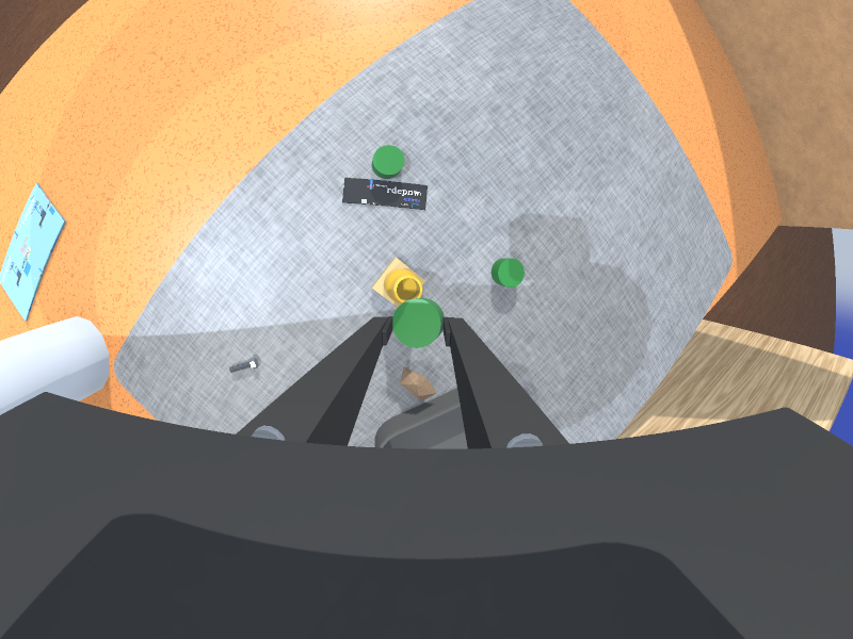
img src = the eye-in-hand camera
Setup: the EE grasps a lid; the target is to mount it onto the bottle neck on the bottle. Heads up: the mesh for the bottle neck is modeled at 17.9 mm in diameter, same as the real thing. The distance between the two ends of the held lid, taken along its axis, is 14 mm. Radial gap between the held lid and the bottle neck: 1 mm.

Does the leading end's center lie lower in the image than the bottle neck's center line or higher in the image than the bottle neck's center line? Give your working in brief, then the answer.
Leading end at (422, 320), bottle neck at (408, 290)
Gap along the axis ≈ 42.3 mm
Pushed straight on, it lands at (408, 308)
Its miss has a component of 18.3 px down in the image
Scale that way ≈ 1.61 px/mm
Offset = 18.3 / 1.61 = 11.4 mm
Final answer: lower
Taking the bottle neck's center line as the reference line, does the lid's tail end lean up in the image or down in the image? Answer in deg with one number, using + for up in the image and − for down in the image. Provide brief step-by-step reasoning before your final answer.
Leading end at (422, 320)
10 mm back along its center line: (418, 322)
If it were straight, that would be at (426, 324)
The difference has a component of 1.8 px up in the image
At about 2.07 px/mm, that's 1.8 / 2.07 = 0.9 mm
Its tail end leans asin(0.9 / 10) = 5° that way, so its leading end points down in the image
Final answer: +5
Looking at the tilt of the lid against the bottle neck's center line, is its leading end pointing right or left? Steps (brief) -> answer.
Leading end at (422, 320)
10 mm back along its center line: (418, 322)
If it were straight, that would be at (426, 324)
The difference has a component of 7.8 px left
At about 2.07 px/mm, that's 7.8 / 2.07 = 3.8 mm
Its tail end leans asin(3.8 / 10) = 22° that way, so its leading end points right
Final answer: right
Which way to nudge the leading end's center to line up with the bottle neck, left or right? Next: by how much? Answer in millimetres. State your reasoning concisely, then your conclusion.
Leading end at (422, 320), bottle neck at (408, 290)
Gap along the axis ≈ 42.3 mm
Pushed straight on, it lands at (408, 308)
Its miss has a component of 0.3 px right
Scale that way ≈ 1.61 px/mm
Offset = 0.3 / 1.61 = 0.2 mm
Final answer: left, 0.2 mm
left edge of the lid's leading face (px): (400, 320)
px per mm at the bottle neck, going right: 1.6
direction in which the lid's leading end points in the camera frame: [0.18, -0.09, 0.98]
